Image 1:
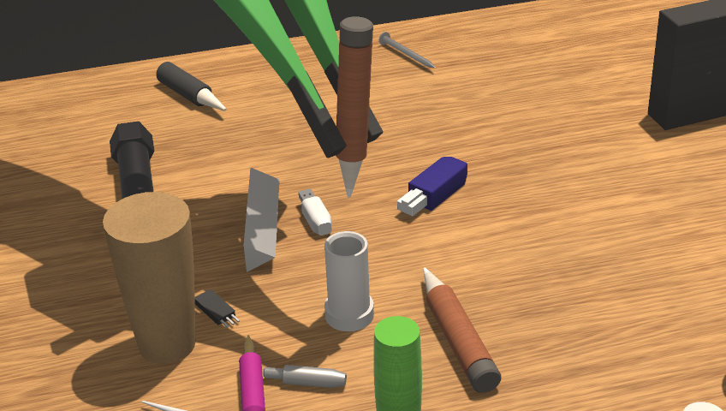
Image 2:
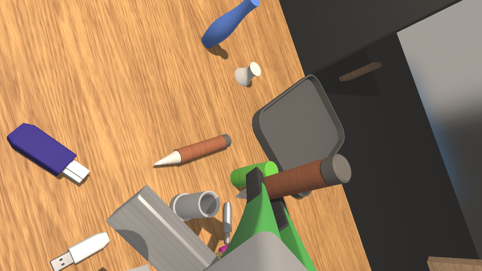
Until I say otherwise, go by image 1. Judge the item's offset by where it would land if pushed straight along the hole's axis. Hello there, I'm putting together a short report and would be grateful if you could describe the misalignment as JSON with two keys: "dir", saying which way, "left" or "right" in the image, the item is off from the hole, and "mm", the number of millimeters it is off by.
{"dir": "right", "mm": 3}

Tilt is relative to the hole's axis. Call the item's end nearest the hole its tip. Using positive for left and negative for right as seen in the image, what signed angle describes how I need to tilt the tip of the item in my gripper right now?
-4°

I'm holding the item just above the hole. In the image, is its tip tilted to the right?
No

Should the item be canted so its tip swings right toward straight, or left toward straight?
Right

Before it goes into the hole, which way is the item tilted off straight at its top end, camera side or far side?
Far side

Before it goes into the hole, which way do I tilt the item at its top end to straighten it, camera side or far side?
Camera side

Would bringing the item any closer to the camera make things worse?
Yes

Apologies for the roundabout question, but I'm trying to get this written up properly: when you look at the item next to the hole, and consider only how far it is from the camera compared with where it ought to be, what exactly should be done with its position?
Move it farther from the camera

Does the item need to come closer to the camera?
No.
